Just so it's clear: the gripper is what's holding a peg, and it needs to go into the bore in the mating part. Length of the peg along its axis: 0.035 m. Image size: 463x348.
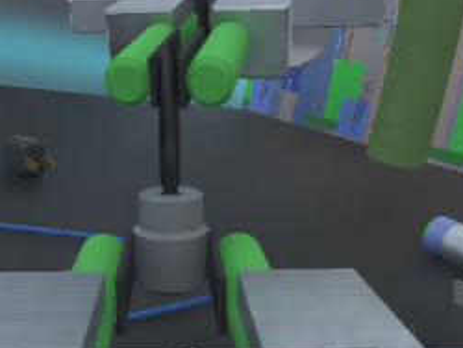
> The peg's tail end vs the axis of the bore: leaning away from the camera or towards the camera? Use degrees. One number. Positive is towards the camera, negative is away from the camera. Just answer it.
0.0
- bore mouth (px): (170, 192)
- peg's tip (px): (170, 192)
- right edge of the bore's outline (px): (182, 192)
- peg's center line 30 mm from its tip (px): (169, 70)
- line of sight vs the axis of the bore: 76.9°
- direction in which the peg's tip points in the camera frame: [0.01, 0.98, 0.20]
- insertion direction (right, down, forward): [0.01, 0.98, 0.20]
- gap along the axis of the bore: 0.1 mm
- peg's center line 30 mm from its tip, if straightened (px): (169, 70)
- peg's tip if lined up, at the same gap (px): (170, 192)
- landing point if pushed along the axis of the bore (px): (170, 192)
